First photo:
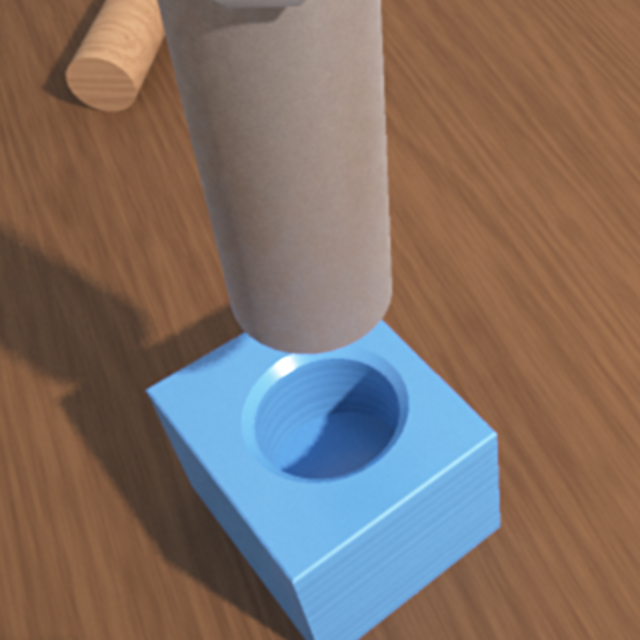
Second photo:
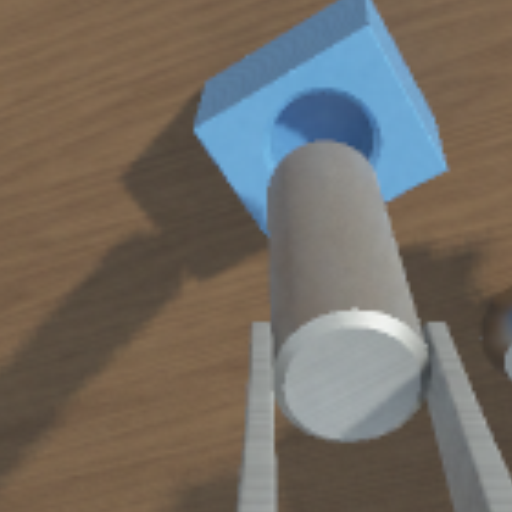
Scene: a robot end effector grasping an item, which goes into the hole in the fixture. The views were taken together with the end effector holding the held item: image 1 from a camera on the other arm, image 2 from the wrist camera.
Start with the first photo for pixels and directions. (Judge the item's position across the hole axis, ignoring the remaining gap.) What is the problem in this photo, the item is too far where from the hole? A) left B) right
B
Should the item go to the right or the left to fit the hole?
It should go to the left.
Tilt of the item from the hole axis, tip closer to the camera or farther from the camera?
Farther
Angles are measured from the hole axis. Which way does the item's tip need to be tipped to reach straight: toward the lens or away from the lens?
Toward the lens, by 4°.
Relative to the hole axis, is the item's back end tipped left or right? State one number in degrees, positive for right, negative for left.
3
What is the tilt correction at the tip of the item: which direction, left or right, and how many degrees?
Right, 3°
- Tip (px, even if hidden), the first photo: [313, 297]
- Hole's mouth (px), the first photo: [326, 410]
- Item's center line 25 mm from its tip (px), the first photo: [299, 195]
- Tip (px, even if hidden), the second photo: [322, 191]
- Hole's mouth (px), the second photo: [321, 145]
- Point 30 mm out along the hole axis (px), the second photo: [322, 195]
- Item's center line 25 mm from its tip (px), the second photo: [329, 235]
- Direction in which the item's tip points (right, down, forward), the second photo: [0.00, -0.54, 0.84]
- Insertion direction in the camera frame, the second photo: [0.05, -0.60, 0.80]
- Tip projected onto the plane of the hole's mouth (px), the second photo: [321, 136]
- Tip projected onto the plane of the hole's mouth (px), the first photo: [339, 408]
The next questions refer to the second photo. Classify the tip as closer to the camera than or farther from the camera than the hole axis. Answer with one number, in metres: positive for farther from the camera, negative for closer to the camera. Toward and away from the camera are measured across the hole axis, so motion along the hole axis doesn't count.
-0.0027
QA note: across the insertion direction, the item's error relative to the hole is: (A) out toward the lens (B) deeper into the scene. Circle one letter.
A
